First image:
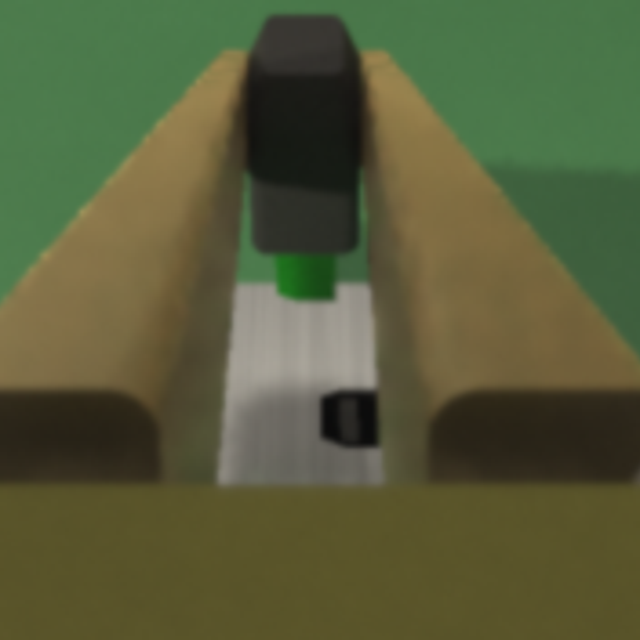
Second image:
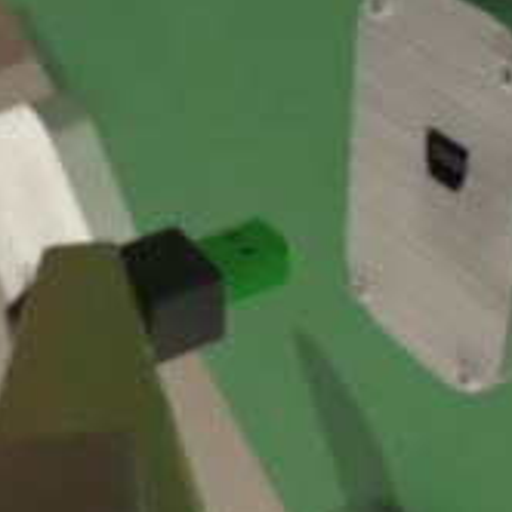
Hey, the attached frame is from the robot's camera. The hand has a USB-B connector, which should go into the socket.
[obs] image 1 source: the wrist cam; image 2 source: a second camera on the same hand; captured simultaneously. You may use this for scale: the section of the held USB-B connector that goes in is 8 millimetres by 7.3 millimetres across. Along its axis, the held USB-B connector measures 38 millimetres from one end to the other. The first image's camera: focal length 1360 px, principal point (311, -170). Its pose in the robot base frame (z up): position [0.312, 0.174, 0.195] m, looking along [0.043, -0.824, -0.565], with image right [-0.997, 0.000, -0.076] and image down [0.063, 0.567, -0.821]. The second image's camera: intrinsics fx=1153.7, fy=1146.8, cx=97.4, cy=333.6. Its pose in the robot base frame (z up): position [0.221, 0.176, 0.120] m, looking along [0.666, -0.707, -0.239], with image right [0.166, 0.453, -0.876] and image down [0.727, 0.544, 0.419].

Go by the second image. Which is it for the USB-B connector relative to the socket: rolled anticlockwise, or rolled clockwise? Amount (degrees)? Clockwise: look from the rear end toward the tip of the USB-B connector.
0 deg

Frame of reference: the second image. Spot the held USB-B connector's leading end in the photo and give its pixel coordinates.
(276, 251)

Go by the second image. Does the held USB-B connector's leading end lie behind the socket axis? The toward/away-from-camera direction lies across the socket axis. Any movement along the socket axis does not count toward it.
yes

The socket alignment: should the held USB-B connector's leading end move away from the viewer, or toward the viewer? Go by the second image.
toward

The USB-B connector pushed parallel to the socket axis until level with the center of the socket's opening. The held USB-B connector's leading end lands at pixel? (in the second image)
(432, 188)

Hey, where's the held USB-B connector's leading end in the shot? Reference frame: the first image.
(306, 276)

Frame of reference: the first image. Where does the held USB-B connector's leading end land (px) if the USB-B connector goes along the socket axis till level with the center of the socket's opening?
(306, 403)

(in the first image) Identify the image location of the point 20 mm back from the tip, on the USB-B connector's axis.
(304, 163)

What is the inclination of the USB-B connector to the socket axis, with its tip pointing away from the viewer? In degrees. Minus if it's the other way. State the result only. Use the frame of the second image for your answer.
-1

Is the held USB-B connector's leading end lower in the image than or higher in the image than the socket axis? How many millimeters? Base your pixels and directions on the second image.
3.0 mm lower

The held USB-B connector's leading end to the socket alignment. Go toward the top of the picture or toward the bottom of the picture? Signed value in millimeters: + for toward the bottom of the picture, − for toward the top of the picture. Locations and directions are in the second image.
-3.0

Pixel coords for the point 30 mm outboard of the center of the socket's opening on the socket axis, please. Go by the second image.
(265, 232)

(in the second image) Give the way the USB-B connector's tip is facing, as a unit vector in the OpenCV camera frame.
[0.90, -0.35, 0.27]

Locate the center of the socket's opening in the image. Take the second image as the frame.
(445, 161)

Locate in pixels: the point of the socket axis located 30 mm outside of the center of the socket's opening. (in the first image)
(353, 274)

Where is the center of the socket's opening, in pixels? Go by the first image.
(349, 417)

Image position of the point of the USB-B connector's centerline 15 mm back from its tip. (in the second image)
(181, 288)

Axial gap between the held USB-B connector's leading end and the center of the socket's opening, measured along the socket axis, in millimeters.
27.0 mm

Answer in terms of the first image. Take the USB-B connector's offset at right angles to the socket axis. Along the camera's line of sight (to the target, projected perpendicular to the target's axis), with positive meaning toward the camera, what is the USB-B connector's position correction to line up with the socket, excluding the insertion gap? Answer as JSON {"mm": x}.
{"mm": 1.8}

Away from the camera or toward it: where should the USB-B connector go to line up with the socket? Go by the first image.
Toward it
